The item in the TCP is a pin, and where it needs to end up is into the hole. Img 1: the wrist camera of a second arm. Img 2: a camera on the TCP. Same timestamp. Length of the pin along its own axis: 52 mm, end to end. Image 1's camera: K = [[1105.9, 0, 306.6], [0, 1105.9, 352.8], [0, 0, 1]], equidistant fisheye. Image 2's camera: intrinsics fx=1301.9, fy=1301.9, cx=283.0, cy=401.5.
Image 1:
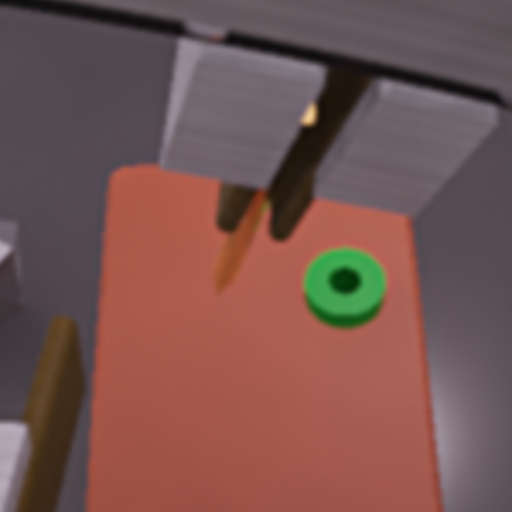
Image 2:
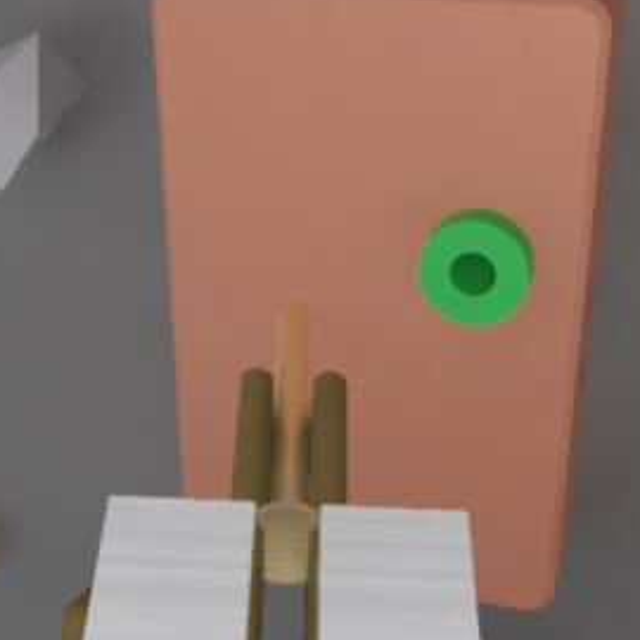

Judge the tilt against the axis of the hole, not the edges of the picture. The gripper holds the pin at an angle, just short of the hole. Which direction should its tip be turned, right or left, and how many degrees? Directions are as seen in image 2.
Right, 16 degrees
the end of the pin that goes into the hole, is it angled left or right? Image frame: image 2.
left
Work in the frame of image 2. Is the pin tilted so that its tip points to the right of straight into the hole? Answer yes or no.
no
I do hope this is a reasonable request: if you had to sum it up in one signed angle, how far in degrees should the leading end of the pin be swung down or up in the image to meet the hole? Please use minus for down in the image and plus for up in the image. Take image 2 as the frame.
-3°
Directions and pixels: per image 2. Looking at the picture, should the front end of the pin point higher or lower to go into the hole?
lower
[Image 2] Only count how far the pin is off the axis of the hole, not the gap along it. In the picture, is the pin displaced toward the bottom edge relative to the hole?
Yes
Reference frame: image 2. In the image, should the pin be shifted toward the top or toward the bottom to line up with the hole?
Toward the top
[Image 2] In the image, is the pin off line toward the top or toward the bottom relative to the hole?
Toward the bottom
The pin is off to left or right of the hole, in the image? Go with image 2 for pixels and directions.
Left
